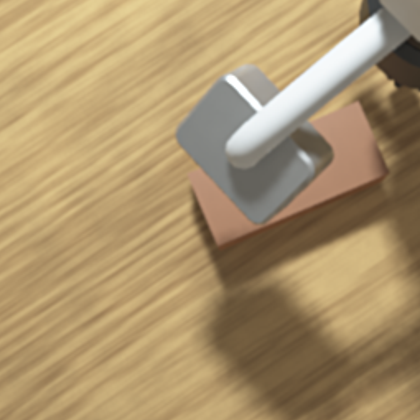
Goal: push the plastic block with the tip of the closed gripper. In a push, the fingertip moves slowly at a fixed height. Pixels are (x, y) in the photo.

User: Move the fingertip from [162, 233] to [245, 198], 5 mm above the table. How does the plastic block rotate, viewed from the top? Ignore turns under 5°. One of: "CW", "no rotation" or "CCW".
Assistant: no rotation

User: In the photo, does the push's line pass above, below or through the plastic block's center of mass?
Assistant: Through it

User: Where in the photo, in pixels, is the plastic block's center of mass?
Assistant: [287, 177]

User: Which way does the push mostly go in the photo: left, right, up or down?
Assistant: right
